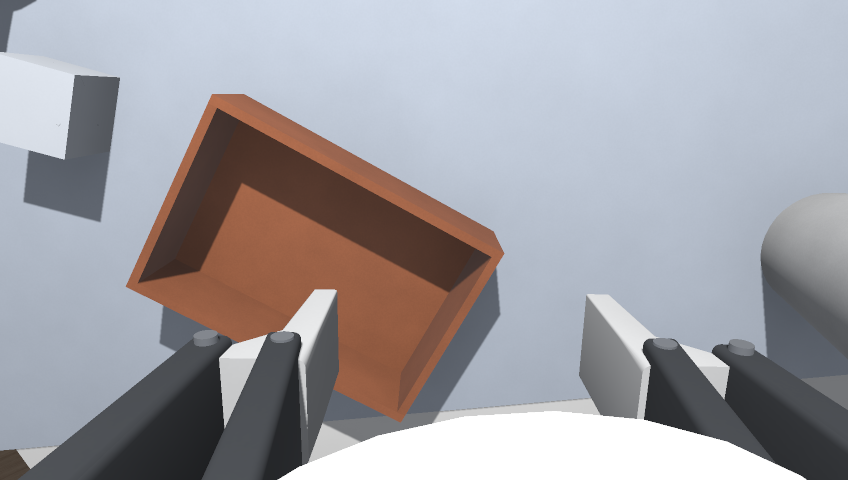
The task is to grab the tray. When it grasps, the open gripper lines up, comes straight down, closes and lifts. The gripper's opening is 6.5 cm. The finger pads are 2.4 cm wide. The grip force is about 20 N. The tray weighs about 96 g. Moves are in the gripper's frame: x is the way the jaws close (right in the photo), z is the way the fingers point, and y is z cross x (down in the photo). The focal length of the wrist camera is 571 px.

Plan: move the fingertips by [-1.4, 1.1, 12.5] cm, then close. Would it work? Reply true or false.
false
